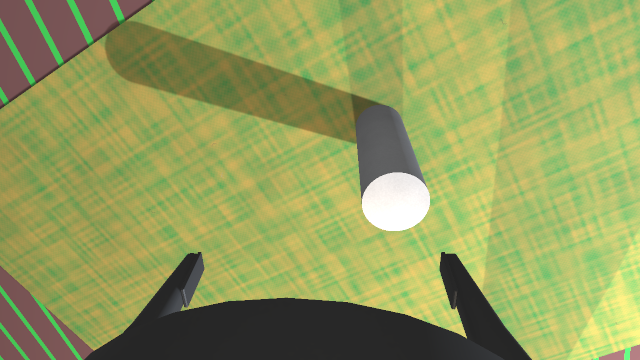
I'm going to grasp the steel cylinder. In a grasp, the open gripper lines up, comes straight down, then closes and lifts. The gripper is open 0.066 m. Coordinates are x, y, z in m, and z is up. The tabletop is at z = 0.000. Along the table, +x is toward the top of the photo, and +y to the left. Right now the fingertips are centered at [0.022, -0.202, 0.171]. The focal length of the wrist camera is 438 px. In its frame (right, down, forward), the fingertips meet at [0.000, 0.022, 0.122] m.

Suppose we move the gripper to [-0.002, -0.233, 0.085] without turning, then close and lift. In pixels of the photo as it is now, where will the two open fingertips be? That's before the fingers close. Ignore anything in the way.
[323, 190] and [463, 189]

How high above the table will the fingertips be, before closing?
0.085 m

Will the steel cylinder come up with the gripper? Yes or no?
Yes

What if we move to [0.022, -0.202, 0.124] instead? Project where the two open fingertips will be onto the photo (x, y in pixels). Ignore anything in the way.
[237, 183] and [414, 182]
